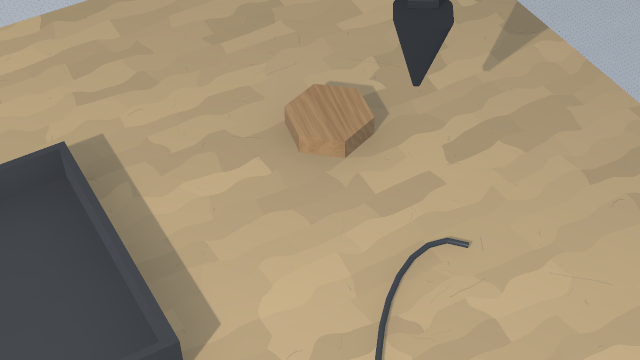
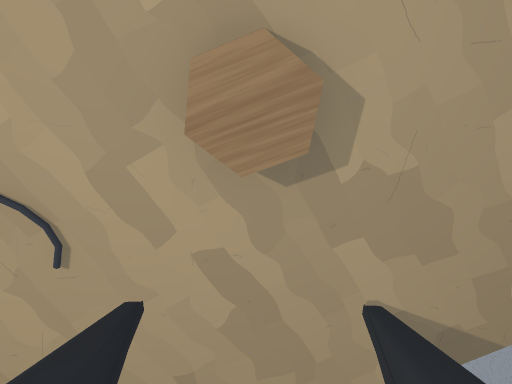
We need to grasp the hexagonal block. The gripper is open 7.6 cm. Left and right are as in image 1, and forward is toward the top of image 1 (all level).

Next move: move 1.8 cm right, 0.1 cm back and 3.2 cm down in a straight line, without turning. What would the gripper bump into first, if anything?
Nothing
